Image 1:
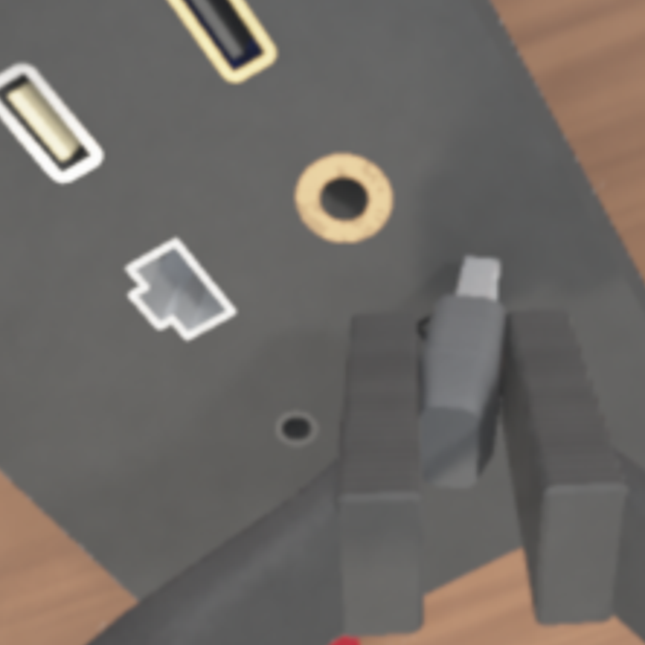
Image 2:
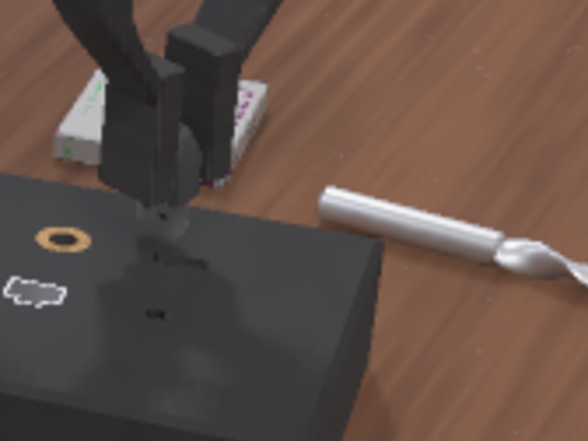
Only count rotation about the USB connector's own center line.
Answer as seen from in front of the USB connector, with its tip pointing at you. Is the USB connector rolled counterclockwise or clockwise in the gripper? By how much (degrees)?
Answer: Clockwise, 1°
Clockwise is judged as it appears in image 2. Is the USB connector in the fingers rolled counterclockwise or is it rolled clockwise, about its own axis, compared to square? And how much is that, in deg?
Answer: Counterclockwise, 1°
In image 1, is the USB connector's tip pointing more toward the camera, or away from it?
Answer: Away
